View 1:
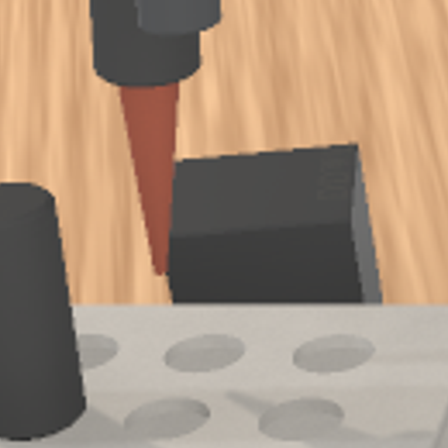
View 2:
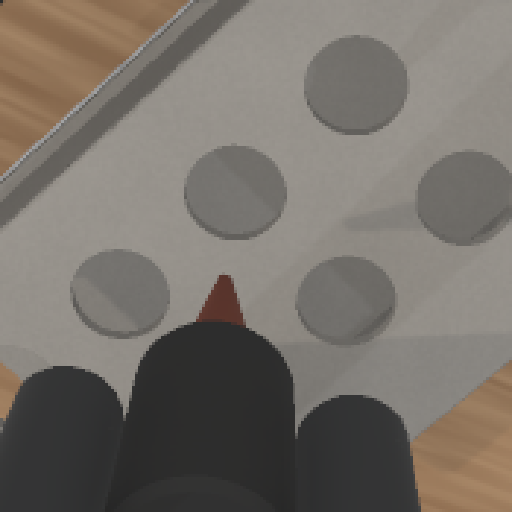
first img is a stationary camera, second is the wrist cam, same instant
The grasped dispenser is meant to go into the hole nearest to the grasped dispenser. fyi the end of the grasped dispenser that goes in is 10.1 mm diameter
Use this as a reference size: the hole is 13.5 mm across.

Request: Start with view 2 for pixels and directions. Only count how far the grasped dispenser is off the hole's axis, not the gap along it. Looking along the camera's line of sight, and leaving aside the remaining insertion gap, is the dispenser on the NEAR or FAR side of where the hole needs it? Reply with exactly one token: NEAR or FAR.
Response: FAR

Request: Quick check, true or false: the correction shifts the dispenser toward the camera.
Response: True

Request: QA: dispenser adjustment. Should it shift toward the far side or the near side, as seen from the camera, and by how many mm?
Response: Near side, 5.6 mm

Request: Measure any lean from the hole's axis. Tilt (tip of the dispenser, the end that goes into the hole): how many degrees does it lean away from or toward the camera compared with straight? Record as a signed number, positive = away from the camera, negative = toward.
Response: 4°
